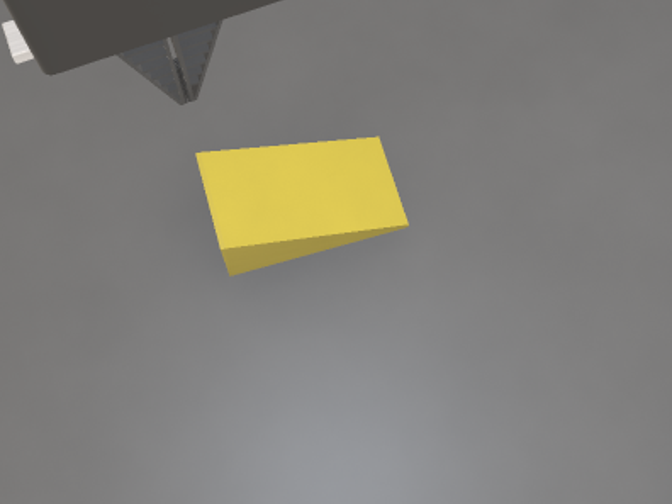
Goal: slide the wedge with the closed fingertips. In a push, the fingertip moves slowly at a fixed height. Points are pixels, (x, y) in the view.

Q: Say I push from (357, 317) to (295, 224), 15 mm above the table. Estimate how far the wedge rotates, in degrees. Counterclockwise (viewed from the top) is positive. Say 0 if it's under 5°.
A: 0
